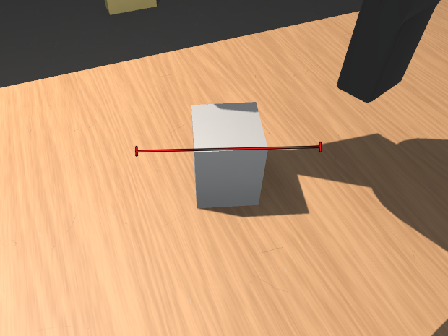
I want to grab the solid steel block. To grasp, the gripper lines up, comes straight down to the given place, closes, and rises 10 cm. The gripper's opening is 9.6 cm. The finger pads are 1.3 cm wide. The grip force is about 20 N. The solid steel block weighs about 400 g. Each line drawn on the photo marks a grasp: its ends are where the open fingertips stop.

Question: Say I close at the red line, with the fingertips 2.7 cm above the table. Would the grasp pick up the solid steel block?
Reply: Yes
